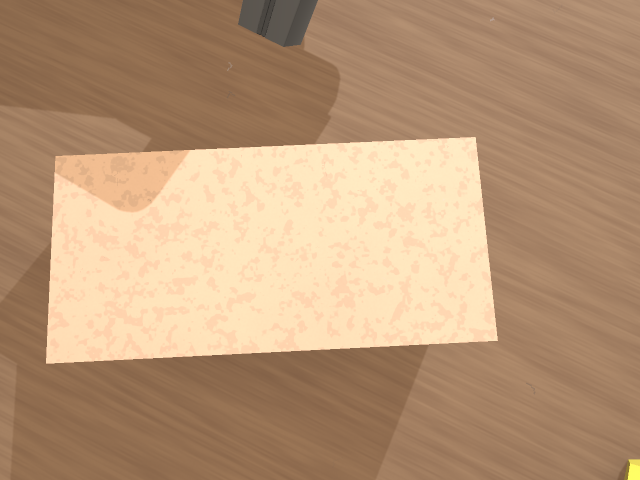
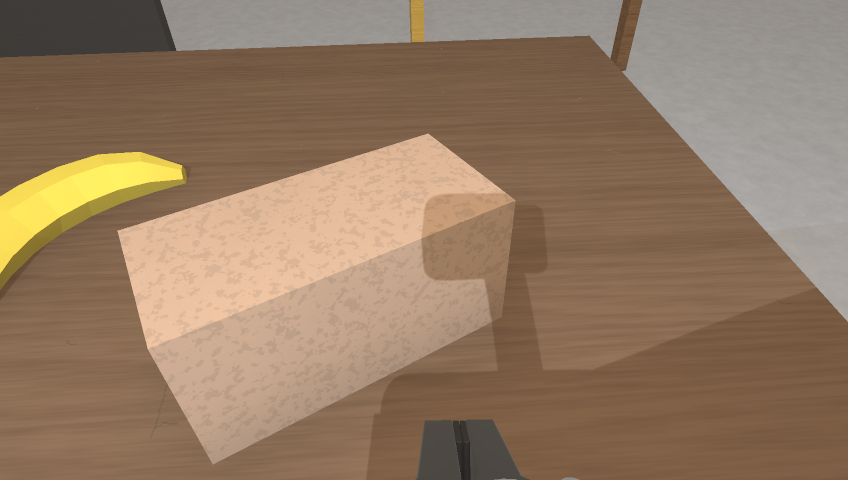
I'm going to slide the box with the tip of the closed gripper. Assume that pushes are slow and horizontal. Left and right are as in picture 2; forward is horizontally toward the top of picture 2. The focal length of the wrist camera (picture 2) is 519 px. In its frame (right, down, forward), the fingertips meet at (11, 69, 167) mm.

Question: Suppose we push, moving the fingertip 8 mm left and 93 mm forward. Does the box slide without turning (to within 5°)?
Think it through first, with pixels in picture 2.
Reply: The push goes from (459, 454) to (430, 261).
In picture 2, it goes mostly up.
The center of mass is at (333, 279). Projected to the push's height, it's at (332, 274).
The push's line passes right of the center of mass.
Pushing up, right of the center of mass, turns it counterclockwise.
Answer: No.

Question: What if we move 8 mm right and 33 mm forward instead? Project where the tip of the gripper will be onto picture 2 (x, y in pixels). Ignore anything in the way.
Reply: (475, 369)

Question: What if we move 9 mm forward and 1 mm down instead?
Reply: (457, 429)

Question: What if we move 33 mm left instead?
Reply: (357, 454)

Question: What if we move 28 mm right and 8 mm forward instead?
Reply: (541, 429)
